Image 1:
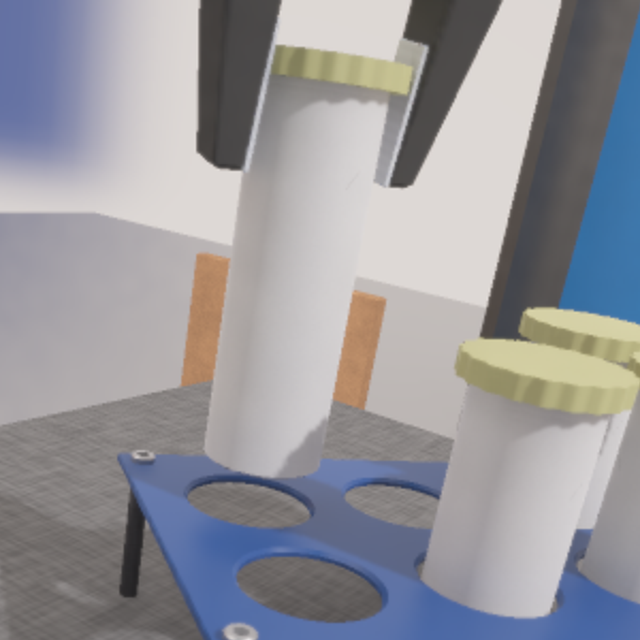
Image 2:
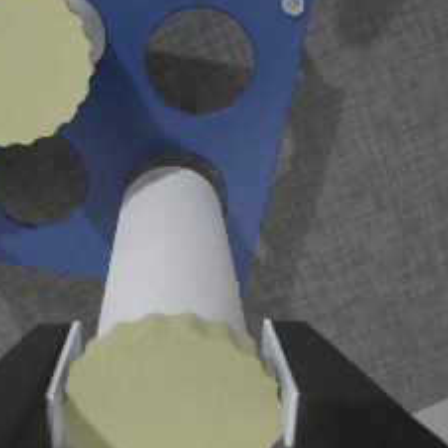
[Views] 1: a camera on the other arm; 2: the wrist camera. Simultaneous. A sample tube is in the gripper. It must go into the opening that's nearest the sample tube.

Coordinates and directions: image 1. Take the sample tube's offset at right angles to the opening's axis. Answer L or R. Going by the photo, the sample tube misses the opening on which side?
R
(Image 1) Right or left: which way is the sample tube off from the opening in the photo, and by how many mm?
Right, 1.3 mm
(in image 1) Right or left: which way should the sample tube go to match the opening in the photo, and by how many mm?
Left, 1.3 mm
